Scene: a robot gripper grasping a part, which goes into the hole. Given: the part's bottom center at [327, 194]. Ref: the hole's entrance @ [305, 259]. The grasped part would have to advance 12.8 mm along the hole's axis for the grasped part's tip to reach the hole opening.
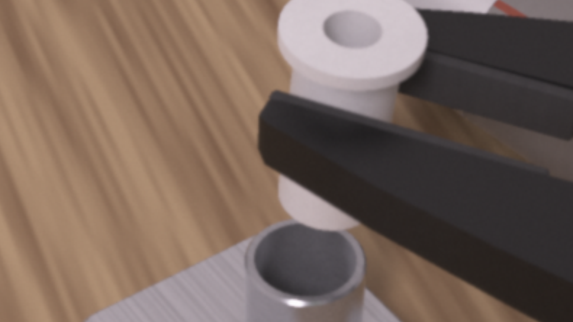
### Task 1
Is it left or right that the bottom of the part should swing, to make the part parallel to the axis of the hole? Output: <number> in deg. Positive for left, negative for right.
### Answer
-4
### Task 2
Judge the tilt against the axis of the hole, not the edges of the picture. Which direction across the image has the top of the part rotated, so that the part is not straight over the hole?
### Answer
Right
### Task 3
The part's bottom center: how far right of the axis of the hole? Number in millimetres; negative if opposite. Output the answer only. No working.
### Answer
3
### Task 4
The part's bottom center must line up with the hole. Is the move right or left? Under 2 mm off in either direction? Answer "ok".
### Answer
Left
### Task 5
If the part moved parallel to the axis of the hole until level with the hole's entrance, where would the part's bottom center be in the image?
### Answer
[324, 257]
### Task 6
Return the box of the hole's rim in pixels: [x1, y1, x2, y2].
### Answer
[254, 223, 356, 296]
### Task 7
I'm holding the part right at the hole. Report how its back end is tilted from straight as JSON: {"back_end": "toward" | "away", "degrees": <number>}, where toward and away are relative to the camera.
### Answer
{"back_end": "toward", "degrees": 2}
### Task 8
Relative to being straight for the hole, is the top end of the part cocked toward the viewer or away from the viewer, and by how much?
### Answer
Toward the viewer, 2°
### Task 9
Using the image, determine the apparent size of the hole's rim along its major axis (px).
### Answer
103
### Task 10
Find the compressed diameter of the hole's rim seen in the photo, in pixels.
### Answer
73
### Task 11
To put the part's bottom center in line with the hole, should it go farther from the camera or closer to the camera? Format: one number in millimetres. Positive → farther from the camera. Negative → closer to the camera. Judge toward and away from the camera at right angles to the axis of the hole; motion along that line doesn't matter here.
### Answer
0
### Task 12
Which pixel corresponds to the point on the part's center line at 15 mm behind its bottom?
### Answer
[339, 115]
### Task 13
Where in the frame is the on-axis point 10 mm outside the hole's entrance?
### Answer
[307, 209]
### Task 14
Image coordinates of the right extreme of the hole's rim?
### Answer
[356, 261]
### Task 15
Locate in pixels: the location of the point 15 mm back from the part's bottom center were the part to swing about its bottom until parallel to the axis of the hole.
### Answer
[331, 112]
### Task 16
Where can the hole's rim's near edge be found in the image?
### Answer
[303, 296]
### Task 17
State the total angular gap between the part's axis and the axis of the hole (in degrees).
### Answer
4
